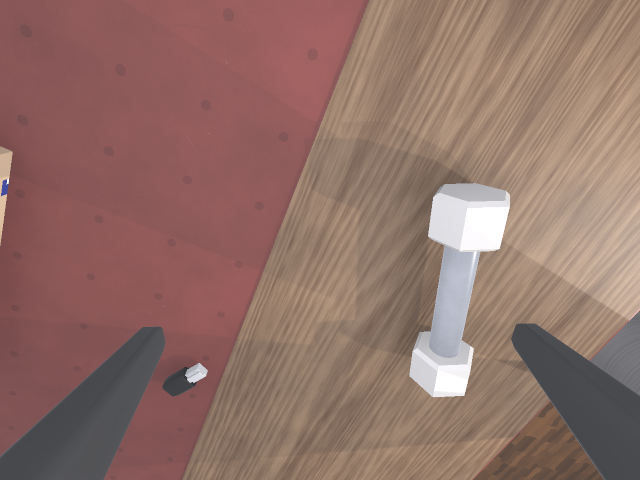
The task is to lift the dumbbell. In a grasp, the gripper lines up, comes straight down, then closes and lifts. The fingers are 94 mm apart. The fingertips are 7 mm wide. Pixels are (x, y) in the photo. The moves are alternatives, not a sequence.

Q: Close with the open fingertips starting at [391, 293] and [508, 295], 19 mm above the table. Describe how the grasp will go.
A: It's held firmly, and lifts cleanly.

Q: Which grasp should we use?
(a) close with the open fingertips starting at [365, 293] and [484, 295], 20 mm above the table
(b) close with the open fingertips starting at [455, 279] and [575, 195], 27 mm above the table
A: (a)

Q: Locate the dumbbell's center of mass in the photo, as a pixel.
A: [453, 297]
